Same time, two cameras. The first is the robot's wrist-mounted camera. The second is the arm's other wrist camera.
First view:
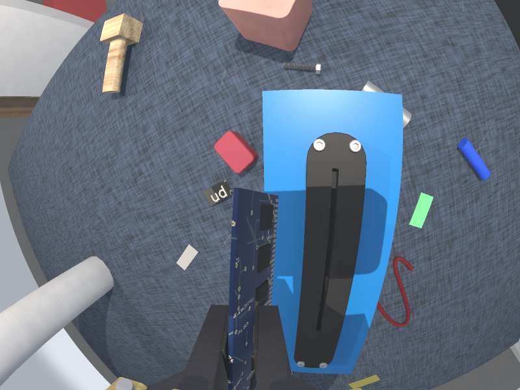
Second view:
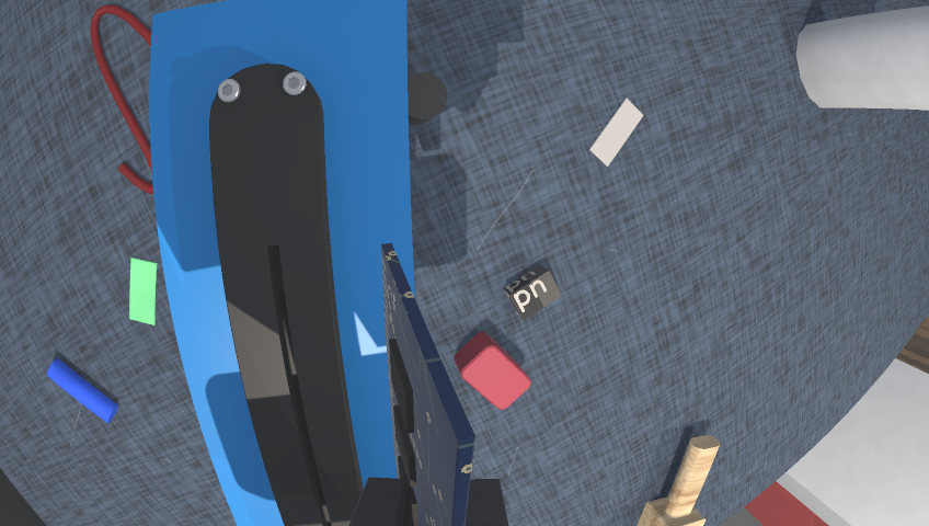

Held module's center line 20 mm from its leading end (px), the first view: (252, 323)
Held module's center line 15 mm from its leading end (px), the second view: (414, 498)
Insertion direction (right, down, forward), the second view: [-0.20, -0.23, 0.95]
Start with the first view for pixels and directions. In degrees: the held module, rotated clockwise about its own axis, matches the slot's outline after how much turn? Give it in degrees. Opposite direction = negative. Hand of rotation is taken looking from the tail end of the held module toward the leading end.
0.0
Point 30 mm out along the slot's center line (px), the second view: (285, 496)
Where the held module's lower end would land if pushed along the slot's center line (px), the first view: (277, 275)
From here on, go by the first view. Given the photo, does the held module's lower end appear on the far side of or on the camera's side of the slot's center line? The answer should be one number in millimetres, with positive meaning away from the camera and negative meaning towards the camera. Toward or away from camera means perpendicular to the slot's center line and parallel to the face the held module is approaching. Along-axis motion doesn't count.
8.8
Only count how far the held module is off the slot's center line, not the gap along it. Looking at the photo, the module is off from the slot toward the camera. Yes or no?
No
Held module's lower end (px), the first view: (269, 303)
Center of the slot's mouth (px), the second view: (300, 420)
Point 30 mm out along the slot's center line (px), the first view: (330, 304)
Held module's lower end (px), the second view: (397, 440)
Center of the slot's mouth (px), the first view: (328, 265)
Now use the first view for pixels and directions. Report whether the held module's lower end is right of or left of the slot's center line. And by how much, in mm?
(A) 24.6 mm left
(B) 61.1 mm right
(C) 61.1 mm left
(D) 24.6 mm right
A
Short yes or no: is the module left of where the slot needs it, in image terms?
Yes
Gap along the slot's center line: 22.9 mm
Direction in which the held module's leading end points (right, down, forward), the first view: [0.34, 0.06, 0.94]
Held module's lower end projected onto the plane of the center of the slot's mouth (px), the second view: (390, 388)
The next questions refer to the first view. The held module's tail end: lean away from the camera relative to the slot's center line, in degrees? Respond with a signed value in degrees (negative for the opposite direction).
-15.8
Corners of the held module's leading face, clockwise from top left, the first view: (274, 201), (278, 201), (264, 376), (261, 376)
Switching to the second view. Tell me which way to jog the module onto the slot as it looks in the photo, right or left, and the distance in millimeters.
Left, 23.0 millimeters
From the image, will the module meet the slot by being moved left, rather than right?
Yes
